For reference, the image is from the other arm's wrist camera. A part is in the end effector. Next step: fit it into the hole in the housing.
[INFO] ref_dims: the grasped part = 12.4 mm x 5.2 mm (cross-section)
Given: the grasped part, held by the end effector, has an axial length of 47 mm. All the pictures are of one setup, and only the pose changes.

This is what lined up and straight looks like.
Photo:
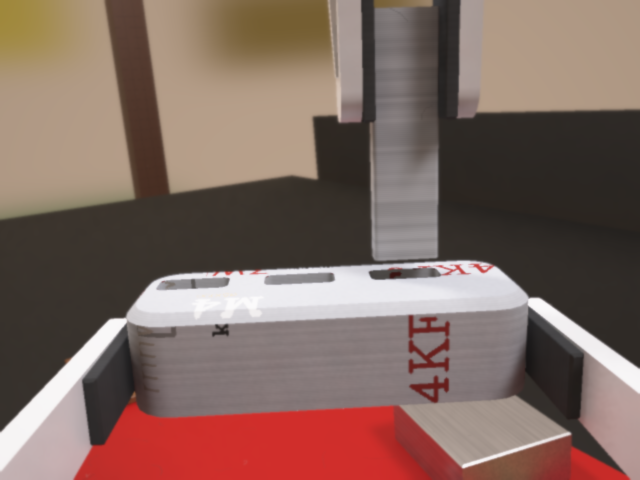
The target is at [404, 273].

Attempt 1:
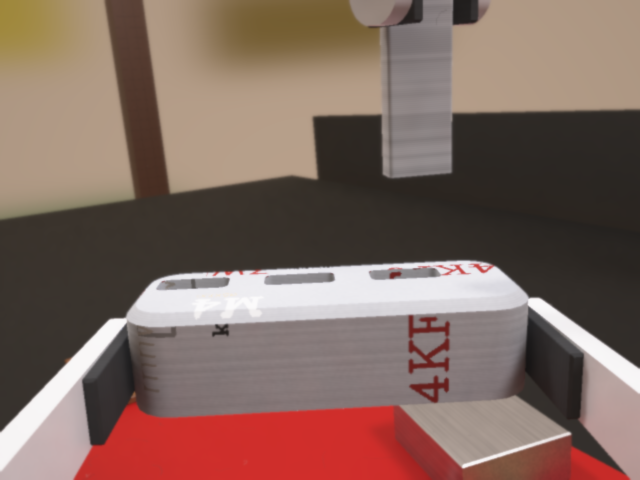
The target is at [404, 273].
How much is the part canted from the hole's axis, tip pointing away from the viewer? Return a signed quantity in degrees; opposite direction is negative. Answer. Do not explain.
2
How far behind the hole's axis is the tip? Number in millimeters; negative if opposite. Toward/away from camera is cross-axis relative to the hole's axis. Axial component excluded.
0.0
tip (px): [416, 173]
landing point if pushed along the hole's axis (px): [416, 273]
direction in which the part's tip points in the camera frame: [0.05, 0.96, 0.28]

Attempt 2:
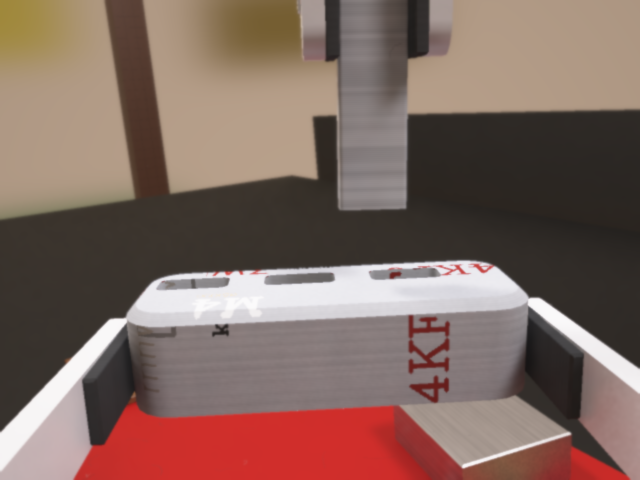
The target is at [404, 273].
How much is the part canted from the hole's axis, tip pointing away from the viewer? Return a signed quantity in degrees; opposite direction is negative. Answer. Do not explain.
-1
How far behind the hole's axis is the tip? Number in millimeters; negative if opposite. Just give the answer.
-5.1
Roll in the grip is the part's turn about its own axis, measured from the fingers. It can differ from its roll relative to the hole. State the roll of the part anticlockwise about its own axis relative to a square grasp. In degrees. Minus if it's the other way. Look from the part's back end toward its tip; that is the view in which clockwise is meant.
0
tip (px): [371, 207]
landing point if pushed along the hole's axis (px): [373, 281]
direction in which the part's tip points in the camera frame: [0.02, 0.98, 0.22]

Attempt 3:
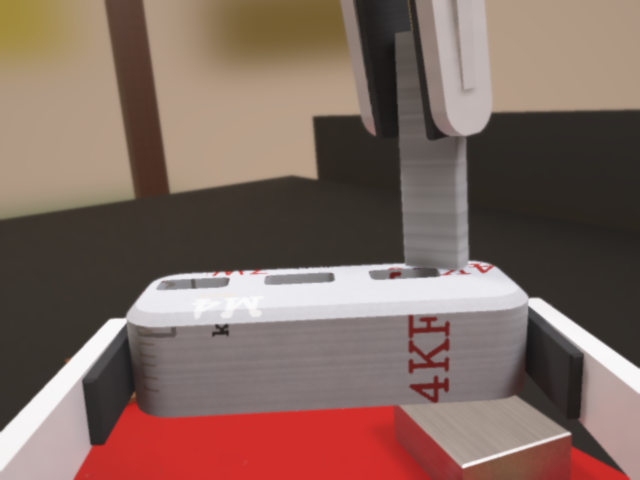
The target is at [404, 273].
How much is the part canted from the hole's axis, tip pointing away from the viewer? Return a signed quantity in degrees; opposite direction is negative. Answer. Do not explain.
-1
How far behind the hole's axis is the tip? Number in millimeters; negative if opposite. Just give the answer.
4.9
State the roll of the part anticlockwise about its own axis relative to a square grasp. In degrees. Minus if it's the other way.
24
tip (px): [436, 265]
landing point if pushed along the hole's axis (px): [436, 267]
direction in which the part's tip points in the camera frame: [0.07, 0.98, 0.21]

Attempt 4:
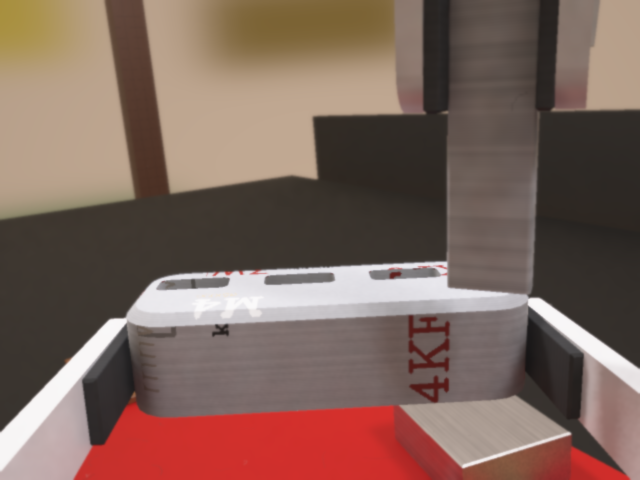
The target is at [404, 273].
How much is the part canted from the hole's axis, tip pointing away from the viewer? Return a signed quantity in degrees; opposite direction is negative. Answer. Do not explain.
1
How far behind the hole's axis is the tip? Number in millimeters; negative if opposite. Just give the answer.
-24.6
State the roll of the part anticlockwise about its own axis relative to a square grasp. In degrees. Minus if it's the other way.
0
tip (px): [489, 286]
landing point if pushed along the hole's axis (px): [488, 320]
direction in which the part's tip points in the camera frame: [0.05, 0.97, 0.25]

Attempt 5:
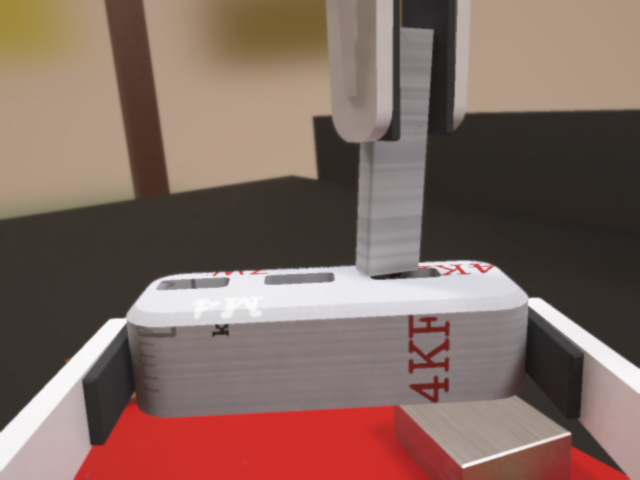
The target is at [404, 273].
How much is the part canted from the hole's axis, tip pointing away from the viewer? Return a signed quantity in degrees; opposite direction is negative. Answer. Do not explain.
0
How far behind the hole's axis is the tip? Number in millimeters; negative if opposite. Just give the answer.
1.3
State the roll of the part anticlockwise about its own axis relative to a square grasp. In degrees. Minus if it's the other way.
-16
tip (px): [387, 269]
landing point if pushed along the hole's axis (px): [387, 271]
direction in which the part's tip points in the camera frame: [-0.02, 0.97, 0.25]

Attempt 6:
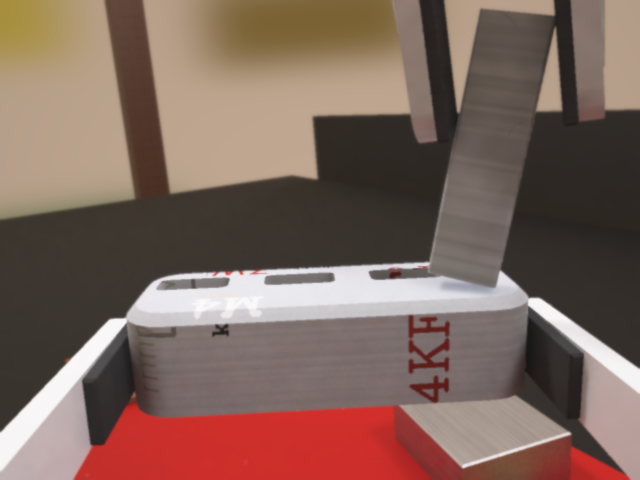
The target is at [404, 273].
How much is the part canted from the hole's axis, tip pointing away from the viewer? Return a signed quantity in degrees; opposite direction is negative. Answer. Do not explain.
-2
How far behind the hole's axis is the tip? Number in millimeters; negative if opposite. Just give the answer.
-7.6
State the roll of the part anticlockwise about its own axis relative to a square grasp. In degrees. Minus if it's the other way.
1
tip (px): [462, 277]
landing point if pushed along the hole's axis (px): [462, 286]
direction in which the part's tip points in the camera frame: [-0.15, 0.96, 0.23]
